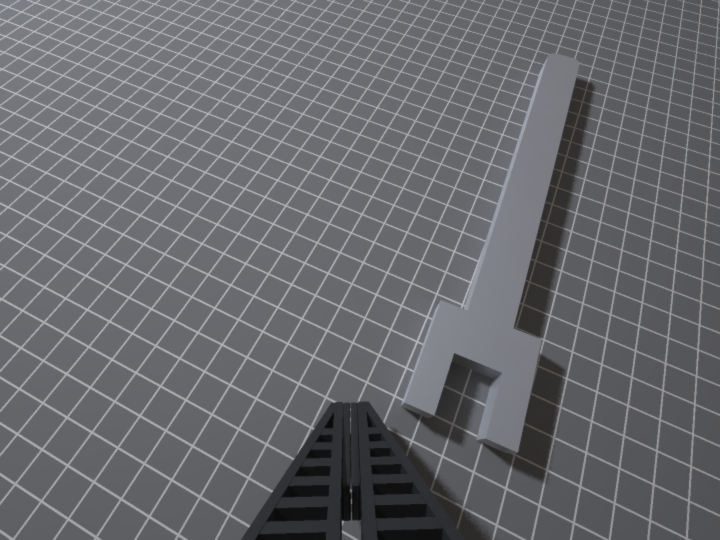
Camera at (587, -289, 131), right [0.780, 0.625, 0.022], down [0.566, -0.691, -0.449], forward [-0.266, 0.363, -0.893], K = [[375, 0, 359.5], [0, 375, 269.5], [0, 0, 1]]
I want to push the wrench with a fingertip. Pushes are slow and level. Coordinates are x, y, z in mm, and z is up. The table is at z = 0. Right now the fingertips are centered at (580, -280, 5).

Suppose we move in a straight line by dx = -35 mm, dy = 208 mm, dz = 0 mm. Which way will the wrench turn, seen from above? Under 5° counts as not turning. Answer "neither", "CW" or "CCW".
neither
